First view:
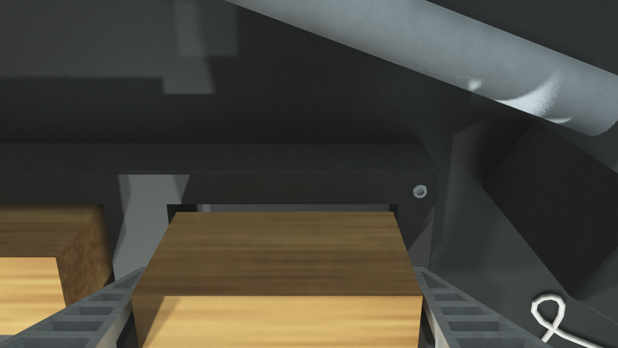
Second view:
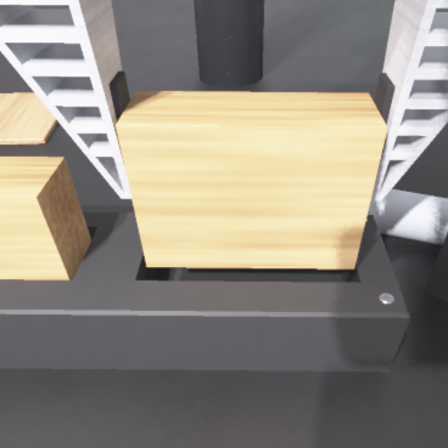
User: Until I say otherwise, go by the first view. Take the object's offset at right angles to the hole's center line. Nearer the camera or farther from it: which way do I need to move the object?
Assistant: Farther from it.
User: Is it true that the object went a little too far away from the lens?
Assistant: No
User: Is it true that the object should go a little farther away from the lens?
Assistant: Yes
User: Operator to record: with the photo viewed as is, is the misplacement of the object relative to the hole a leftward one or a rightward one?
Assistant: Rightward
